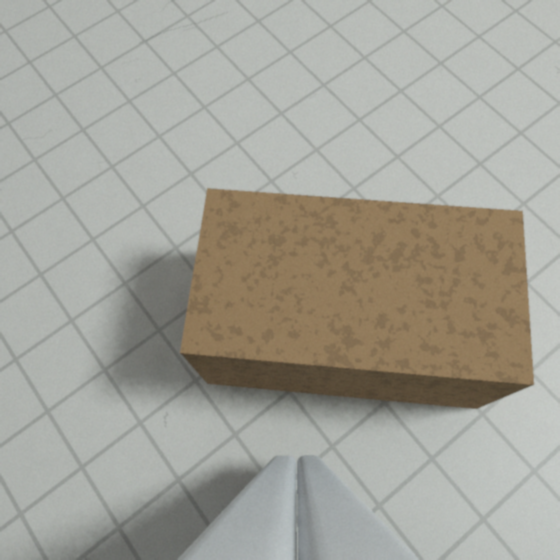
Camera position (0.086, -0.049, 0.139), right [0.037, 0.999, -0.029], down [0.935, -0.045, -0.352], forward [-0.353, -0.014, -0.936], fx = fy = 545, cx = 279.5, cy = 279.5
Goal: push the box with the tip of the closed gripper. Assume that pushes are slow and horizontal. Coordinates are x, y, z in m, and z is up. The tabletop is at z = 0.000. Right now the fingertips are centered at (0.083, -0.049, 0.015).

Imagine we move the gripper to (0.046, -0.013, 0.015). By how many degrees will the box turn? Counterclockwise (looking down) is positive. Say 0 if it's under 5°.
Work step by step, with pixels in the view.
The push goes from (296, 473) to (439, 300).
In the view, it goes mostly up.
The center of mass is at (350, 305). Projected to the push's height, it's at (349, 309).
The push's line passes right of the center of mass.
Pushing up, right of the center of mass, turns it counterclockwise.
Answer: 34
